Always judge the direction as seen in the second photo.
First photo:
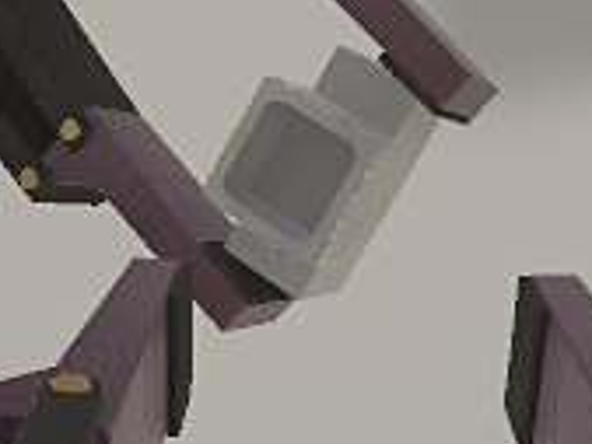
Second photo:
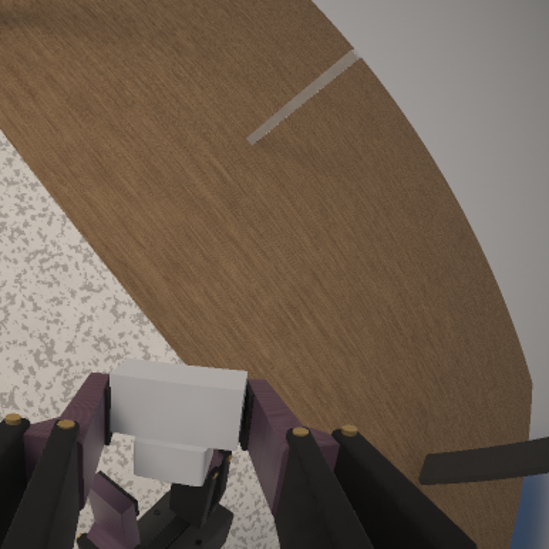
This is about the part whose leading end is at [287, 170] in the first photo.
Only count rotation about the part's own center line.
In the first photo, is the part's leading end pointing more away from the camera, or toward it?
toward

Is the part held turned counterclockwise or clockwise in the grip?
clockwise

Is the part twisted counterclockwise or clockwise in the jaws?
clockwise
